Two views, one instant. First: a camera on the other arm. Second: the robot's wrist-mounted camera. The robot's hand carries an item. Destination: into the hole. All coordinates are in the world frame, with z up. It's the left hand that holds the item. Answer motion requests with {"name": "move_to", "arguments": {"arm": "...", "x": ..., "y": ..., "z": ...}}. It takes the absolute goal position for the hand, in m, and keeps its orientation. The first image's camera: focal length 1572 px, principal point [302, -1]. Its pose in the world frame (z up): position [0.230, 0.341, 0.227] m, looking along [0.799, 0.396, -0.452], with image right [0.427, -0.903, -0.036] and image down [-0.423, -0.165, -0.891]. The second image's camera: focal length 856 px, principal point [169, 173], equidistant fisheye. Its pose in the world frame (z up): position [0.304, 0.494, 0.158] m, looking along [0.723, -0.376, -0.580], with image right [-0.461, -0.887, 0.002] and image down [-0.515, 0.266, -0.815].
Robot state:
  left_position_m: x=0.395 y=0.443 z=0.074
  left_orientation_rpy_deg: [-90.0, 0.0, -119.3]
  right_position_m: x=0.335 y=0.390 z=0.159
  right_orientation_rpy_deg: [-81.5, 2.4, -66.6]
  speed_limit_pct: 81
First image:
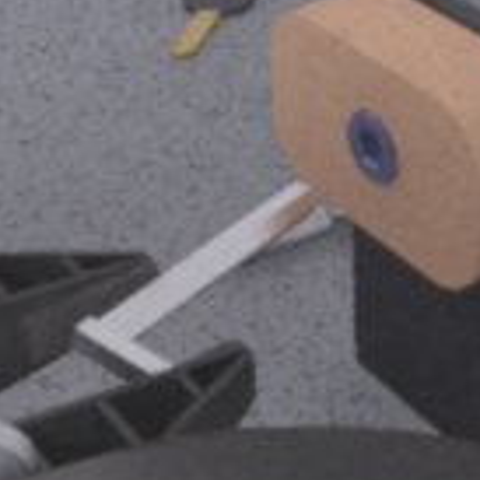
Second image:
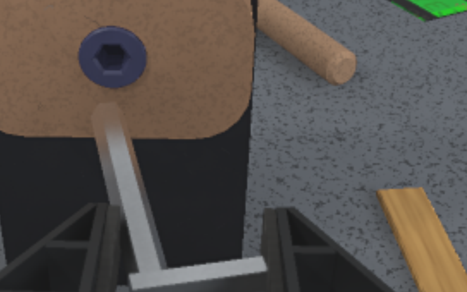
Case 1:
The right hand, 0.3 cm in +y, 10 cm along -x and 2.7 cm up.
{"name": "move_to", "arguments": {"arm": "right", "x": 0.235, "y": 0.393, "z": 0.186}}

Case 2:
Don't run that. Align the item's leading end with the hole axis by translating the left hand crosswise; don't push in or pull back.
{"name": "move_to", "arguments": {"arm": "left", "x": 0.395, "y": 0.443, "z": 0.078}}

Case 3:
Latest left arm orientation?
[-90.0, 0.0, -119.3]
